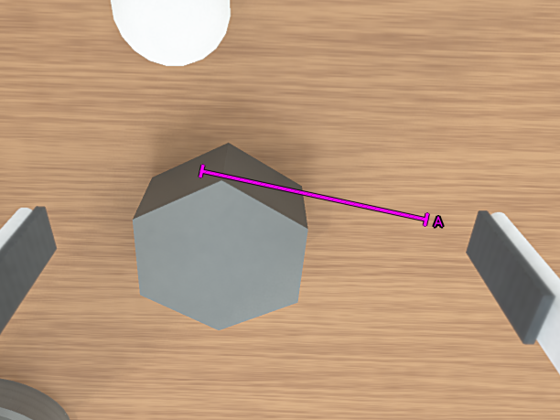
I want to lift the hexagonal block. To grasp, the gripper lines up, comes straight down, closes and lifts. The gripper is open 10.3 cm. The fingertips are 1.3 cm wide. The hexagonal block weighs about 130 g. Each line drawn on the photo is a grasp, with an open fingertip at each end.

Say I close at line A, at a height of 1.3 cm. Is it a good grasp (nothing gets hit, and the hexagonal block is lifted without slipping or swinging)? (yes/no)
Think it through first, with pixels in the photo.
Open fingertips: [201, 171] and [426, 219]
Way in: a finger hits the hexagonal block at [191, 209].
Answer: no
